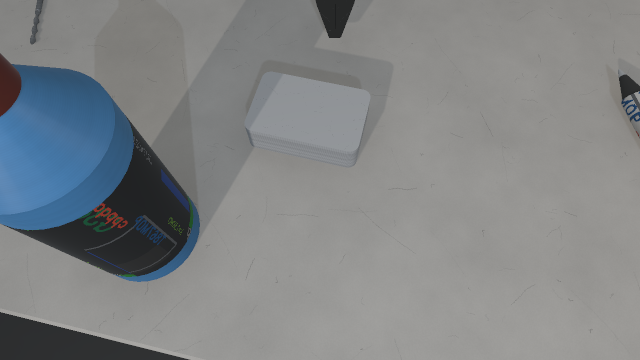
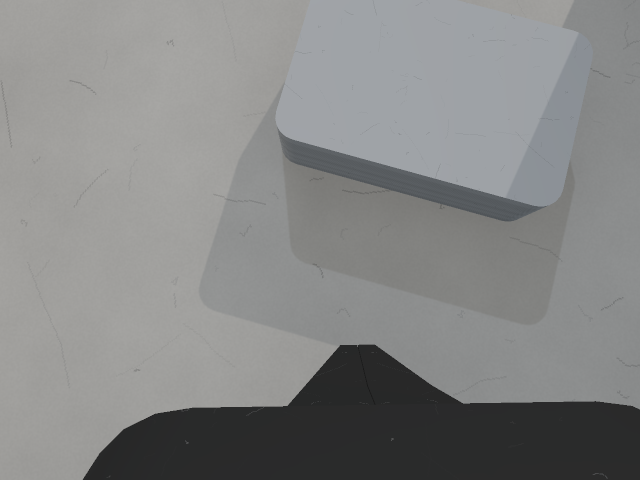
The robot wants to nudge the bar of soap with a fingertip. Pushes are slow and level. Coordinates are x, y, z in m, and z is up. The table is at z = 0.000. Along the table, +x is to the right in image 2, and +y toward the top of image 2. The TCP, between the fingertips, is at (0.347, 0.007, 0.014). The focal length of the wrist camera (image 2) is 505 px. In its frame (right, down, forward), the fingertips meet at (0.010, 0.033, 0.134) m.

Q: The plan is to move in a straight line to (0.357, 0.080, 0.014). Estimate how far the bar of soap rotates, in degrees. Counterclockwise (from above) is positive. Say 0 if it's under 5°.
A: -20

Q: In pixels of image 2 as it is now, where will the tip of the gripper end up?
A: (387, 102)

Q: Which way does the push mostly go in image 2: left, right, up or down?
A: up
